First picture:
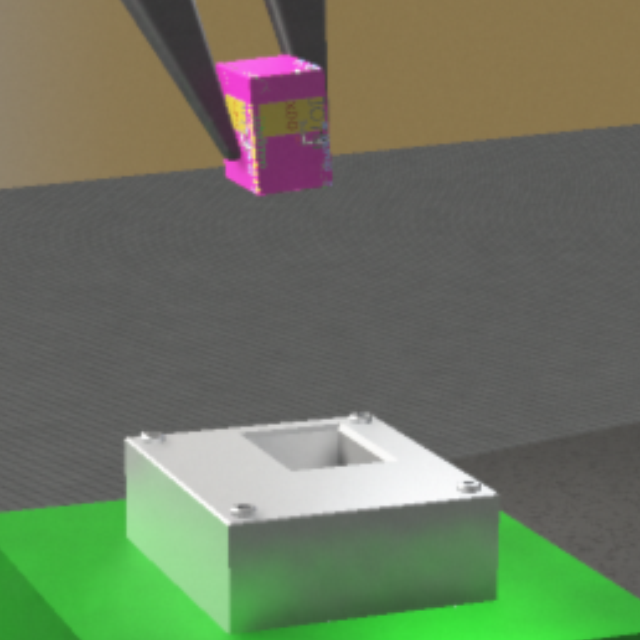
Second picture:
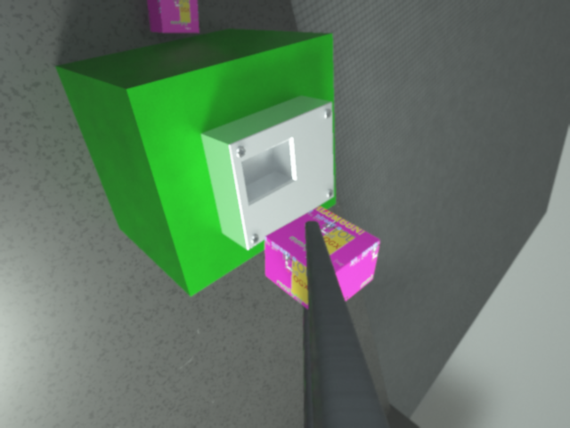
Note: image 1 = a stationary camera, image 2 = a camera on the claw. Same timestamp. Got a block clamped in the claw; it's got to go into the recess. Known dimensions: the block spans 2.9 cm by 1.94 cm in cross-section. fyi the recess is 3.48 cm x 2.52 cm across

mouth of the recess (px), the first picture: [317, 446]
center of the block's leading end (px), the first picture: [278, 181]
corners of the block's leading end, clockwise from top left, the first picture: [226, 177], [297, 167], [333, 186], [259, 196]
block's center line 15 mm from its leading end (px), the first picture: [273, 123]
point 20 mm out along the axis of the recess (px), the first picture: [317, 367]
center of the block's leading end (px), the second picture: [292, 239]
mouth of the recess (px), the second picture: [270, 171]
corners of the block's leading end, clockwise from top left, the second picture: [264, 235], [318, 205], [315, 242], [265, 275]
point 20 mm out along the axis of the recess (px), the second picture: [295, 181]
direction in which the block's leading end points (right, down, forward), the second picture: [-0.67, -0.42, 0.61]
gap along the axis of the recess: 59.0 mm
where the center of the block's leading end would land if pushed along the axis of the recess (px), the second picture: [209, 192]
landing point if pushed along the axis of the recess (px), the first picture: [278, 406]
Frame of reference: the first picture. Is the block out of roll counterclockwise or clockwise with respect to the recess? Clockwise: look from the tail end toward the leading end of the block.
clockwise
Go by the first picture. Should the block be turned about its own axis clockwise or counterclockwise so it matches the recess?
counterclockwise
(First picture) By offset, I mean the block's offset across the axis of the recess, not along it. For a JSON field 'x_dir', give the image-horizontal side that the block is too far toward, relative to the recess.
left
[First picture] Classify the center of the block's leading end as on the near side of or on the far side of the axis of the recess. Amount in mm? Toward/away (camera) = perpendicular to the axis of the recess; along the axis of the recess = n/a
39.3 mm to the far side
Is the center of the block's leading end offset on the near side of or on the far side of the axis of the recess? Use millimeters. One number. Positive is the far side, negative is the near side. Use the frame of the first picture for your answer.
39.3
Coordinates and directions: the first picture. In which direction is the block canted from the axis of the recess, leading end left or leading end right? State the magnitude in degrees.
5° right
